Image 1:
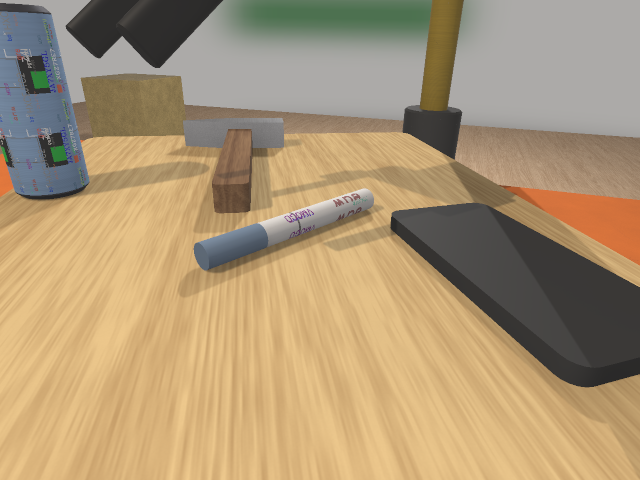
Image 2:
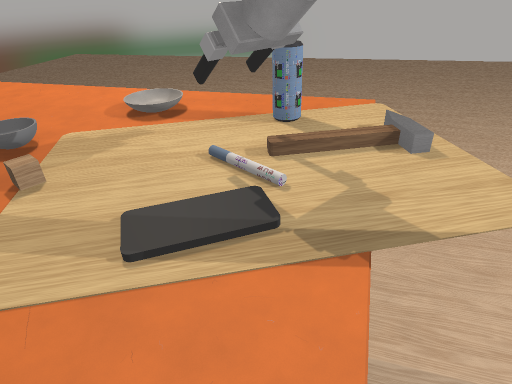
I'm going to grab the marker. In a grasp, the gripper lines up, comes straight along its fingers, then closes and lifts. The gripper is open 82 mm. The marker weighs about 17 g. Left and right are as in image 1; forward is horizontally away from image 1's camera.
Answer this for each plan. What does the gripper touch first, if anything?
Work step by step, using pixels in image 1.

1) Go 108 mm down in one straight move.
Path of the gripper's tip: (105, 45) to (141, 241)
Height above the table: 112 mm to 4 mm
After 96 mm, a finger hits the marker at (199, 243).
Answer: The marker
